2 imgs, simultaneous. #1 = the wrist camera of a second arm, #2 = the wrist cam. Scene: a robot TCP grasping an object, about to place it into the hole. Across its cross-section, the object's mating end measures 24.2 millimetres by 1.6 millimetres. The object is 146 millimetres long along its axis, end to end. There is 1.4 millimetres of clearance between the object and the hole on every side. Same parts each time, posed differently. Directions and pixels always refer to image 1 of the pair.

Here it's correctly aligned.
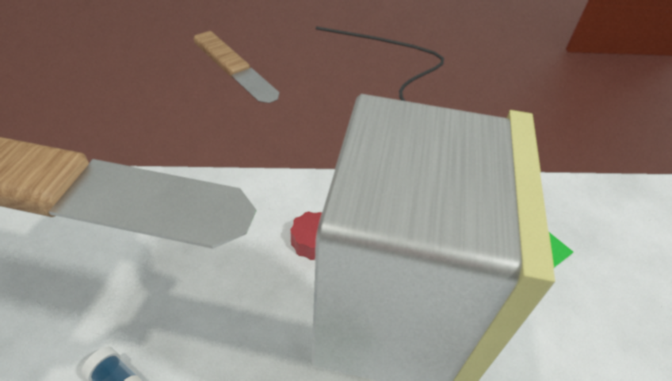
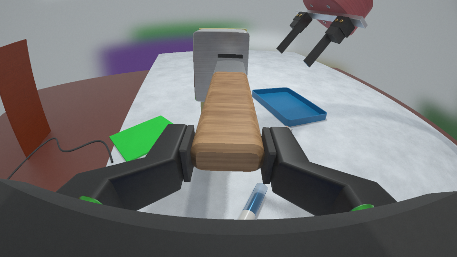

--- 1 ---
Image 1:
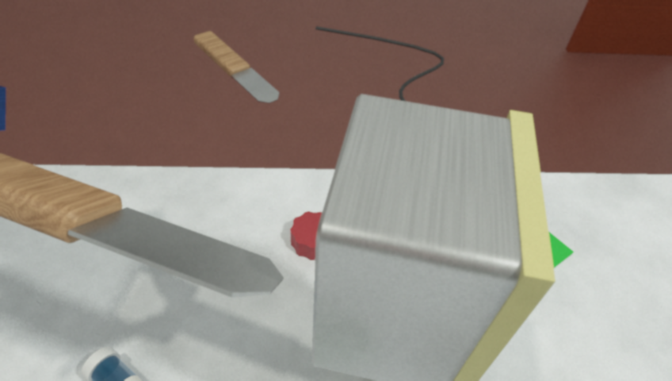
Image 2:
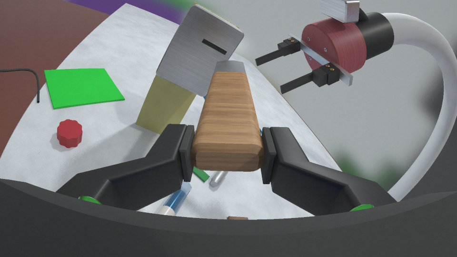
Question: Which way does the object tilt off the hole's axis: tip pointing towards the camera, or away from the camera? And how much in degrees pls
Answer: towards, 4°
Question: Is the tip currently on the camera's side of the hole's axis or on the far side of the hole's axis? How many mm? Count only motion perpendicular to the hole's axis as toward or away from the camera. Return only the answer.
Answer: camera's side, 8.1 mm
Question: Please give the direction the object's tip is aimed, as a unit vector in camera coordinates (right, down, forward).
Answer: [0.94, 0.30, -0.19]
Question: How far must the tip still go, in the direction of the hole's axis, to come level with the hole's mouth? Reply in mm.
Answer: 10.8 mm

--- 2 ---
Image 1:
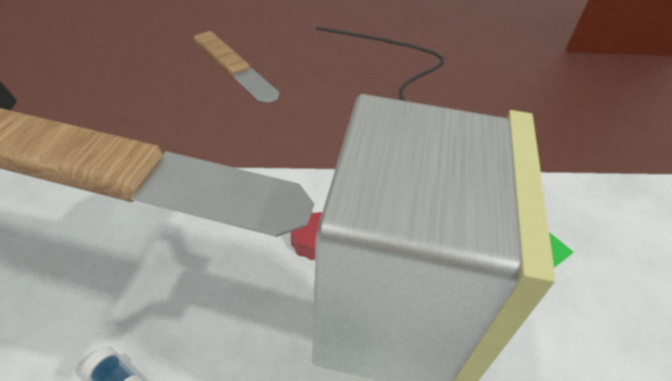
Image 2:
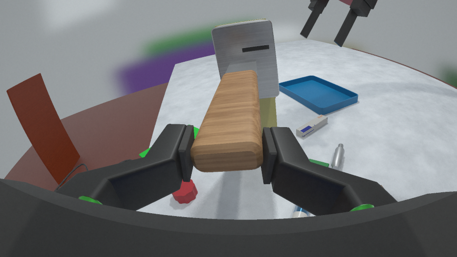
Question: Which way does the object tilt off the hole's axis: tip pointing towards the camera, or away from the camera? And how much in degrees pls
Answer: towards, 2°
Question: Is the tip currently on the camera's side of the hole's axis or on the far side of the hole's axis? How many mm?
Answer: far side, 15.0 mm
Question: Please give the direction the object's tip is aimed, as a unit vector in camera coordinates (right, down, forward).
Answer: [0.96, 0.23, -0.13]
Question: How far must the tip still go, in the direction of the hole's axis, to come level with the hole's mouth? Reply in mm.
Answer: 9.0 mm

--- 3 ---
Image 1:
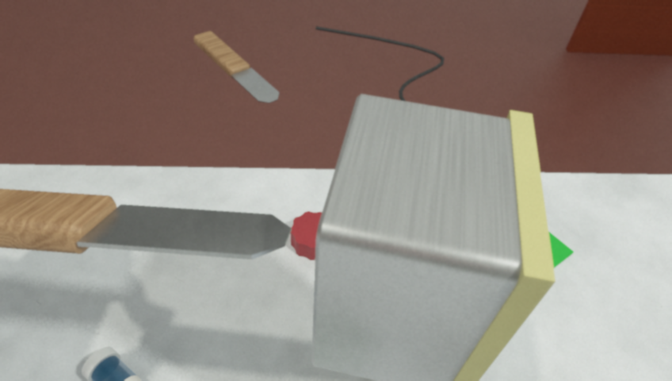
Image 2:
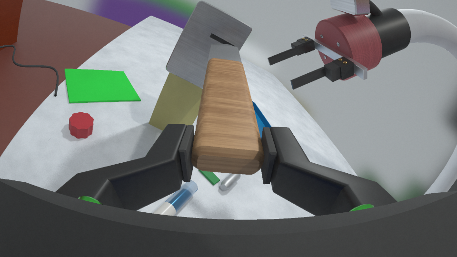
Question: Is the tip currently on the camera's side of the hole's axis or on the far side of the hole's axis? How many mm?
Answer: camera's side, 1.6 mm
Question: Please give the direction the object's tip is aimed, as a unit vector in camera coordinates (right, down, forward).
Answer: [0.99, 0.06, -0.10]
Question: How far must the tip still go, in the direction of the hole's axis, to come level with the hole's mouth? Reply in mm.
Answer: 12.0 mm

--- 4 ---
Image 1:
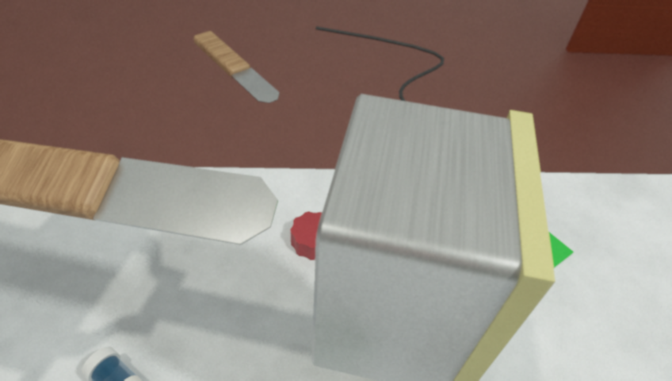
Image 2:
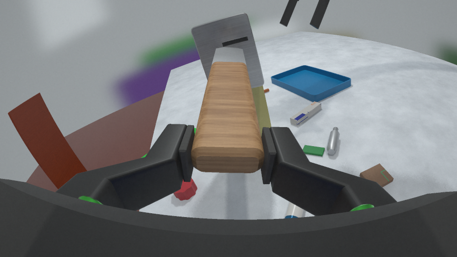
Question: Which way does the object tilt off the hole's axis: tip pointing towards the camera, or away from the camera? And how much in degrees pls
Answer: towards, 5°
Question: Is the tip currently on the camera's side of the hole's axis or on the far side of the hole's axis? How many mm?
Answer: far side, 5.5 mm
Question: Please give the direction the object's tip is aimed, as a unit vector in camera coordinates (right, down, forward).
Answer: [0.97, 0.14, -0.19]
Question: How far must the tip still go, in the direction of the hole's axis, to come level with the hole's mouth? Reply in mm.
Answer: 19.4 mm
